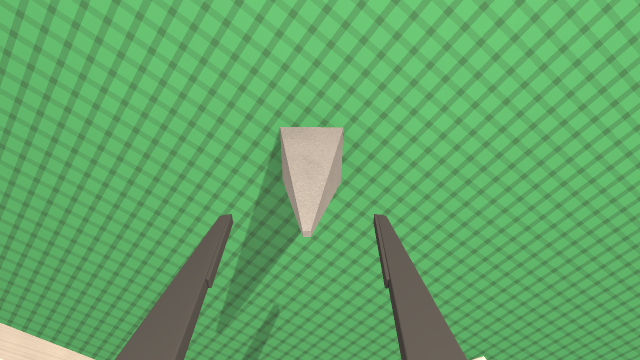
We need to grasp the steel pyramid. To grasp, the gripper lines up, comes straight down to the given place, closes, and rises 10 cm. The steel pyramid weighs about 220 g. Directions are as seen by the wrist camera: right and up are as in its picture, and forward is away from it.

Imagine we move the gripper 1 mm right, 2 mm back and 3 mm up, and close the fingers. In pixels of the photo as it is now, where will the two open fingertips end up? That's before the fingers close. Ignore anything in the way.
(233, 211) and (375, 211)

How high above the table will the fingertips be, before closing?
56 mm

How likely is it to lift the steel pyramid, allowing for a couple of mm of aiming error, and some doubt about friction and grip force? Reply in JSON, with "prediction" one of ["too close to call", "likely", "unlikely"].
{"prediction": "likely"}

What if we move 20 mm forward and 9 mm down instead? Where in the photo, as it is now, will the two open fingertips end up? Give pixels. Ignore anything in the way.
(242, 233) and (367, 232)

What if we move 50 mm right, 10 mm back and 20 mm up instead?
(350, 172) and (501, 172)

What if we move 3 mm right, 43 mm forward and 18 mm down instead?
(255, 242) and (367, 242)

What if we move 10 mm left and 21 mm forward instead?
(222, 213) and (347, 213)

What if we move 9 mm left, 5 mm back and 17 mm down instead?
(207, 261) and (352, 261)

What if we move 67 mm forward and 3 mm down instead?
(258, 212) and (358, 212)
